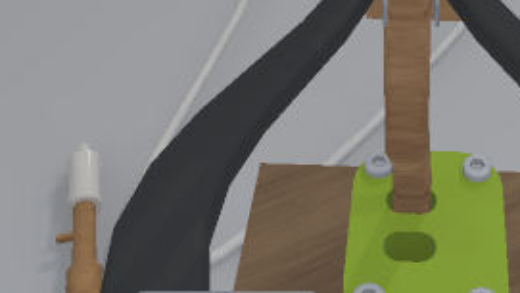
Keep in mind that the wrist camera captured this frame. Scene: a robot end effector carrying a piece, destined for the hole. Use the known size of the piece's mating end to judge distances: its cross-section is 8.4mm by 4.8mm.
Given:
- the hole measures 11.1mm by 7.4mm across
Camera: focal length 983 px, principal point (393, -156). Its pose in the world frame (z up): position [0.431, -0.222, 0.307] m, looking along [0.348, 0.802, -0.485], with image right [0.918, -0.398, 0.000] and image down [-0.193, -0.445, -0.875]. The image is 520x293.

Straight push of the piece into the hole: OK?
Yes. It's lined up and straight, so slide it straight in.

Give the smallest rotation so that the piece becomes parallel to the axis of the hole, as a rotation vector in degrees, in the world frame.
[0, 0, 0]

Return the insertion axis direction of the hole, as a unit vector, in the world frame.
[0.00, 0.00, -1.00]

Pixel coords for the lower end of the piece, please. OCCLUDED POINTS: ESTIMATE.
(406, 165)

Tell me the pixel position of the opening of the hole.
(409, 246)

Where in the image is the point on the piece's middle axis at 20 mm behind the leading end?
(406, 88)

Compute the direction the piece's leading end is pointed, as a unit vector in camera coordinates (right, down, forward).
[0.00, 0.87, 0.49]

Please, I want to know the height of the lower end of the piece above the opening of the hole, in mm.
23.4

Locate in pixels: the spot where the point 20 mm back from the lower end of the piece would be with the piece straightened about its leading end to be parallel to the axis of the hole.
(406, 88)

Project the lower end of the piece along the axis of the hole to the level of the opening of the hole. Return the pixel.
(405, 246)
